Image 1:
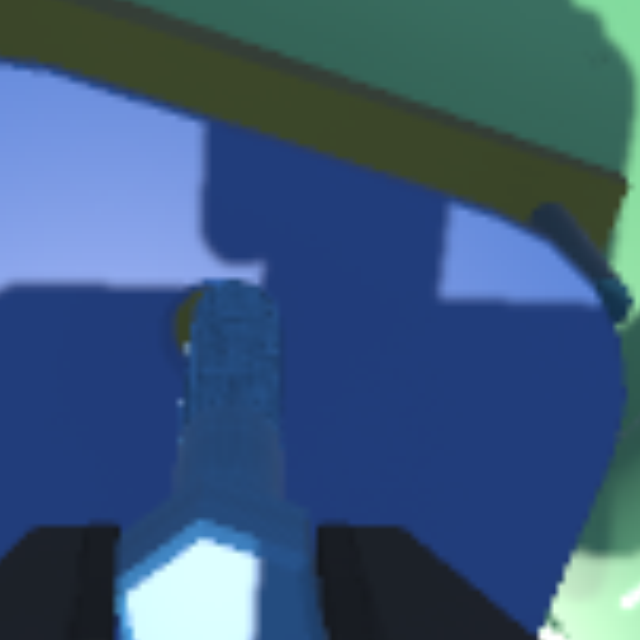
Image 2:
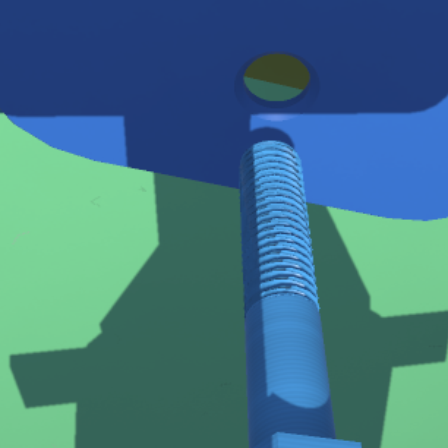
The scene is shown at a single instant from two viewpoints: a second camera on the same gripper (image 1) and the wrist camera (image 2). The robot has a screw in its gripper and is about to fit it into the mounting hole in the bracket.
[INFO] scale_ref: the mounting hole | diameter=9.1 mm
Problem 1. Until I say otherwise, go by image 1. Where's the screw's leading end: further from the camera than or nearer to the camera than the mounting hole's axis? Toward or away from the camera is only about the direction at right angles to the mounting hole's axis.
Nearer
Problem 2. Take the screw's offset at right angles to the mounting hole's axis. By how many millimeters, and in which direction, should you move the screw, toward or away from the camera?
4.8 mm away from the camera
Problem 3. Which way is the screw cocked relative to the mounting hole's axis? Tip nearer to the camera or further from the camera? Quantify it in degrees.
Nearer, 3.0°
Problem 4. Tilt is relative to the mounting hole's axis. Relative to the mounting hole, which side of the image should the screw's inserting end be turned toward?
Left
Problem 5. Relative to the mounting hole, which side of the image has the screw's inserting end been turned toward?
Right
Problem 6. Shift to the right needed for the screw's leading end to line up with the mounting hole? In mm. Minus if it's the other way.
-1.6
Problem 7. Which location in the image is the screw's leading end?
(236, 319)
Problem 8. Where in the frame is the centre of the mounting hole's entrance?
(220, 334)
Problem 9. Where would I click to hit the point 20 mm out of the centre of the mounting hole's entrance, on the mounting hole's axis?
(224, 412)
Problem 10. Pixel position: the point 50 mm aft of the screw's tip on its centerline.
(220, 615)
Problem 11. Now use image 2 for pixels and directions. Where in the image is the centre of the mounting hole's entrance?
(277, 86)
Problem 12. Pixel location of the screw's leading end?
(269, 163)
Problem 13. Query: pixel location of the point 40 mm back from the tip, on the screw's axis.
(292, 438)
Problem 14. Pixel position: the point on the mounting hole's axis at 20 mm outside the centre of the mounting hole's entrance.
(279, 188)
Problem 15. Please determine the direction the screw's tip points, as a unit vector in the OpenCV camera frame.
[-0.11, -0.54, 0.84]
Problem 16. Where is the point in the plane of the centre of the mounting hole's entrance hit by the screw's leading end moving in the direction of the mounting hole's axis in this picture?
(269, 116)
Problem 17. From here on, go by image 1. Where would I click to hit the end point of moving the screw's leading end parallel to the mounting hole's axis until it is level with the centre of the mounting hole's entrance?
(233, 285)
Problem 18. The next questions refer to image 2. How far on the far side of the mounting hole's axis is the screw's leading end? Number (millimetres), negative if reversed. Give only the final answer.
4.9
